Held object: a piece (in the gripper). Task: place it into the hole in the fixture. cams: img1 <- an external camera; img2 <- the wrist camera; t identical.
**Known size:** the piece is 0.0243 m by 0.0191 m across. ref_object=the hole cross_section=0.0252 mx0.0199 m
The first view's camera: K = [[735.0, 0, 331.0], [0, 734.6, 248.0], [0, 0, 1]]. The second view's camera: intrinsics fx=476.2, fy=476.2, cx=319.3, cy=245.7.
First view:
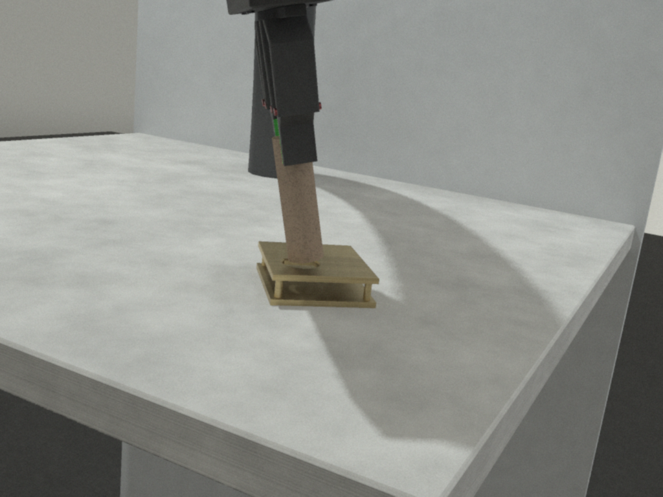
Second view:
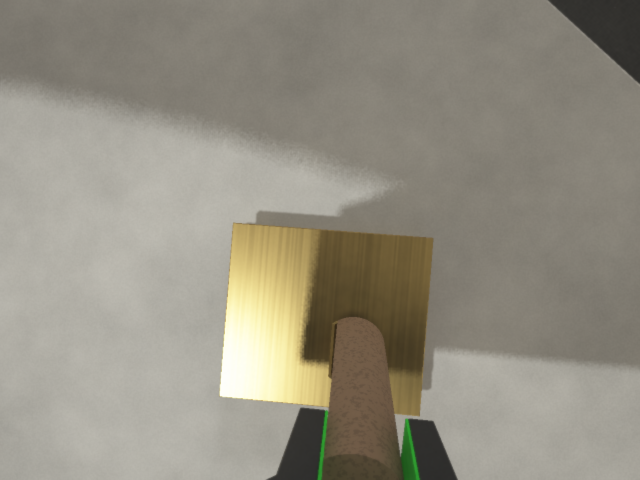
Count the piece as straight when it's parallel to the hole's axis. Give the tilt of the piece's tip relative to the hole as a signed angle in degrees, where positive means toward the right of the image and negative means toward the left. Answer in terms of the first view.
+12°
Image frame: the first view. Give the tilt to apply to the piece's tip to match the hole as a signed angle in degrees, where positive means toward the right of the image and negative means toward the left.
-12°
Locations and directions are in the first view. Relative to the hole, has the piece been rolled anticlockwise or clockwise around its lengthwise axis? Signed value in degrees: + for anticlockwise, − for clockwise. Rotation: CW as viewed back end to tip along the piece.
0
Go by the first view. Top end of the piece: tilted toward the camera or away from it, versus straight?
Toward
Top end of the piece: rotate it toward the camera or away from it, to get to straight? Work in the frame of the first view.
Away
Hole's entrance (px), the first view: [300, 262]
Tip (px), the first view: [306, 257]
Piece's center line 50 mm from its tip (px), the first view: [296, 186]
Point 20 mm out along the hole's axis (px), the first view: [303, 234]
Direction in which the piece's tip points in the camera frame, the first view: [0.11, 0.95, 0.30]
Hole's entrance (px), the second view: [350, 351]
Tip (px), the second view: [353, 346]
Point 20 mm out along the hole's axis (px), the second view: [351, 363]
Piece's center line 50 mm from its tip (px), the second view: [352, 417]
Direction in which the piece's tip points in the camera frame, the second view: [0.07, -0.21, 0.98]
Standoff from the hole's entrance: 0.41 cm
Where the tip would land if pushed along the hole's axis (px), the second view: [353, 344]
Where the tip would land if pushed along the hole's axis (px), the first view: [305, 263]
